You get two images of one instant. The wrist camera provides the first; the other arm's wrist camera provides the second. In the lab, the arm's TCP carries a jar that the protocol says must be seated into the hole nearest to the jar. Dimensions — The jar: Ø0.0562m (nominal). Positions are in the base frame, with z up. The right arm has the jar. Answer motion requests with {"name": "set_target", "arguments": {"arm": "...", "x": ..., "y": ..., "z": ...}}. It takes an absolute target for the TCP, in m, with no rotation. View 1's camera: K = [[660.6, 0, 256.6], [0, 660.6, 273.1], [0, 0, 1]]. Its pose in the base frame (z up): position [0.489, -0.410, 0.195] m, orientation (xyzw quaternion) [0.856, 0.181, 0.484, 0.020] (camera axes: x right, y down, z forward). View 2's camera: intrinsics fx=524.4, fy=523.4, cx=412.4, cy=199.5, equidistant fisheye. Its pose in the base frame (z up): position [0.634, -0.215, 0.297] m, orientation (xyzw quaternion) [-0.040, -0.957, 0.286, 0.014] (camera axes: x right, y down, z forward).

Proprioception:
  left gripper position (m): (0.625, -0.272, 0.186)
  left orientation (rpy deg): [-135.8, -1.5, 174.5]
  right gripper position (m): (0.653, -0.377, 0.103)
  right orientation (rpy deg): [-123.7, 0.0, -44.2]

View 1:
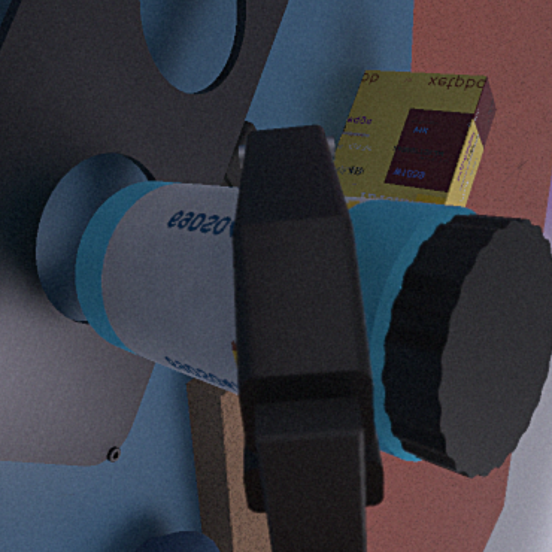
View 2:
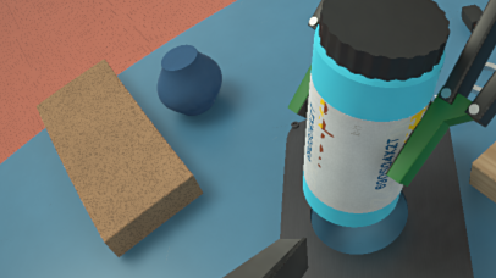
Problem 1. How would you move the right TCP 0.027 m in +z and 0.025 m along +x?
{"name": "set_target", "arguments": {"arm": "right", "x": 0.678, "y": -0.377, "z": 0.130}}
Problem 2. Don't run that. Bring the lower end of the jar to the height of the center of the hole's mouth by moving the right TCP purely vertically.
{"name": "set_target", "arguments": {"arm": "right", "x": 0.653, "y": -0.377, "z": 0.085}}
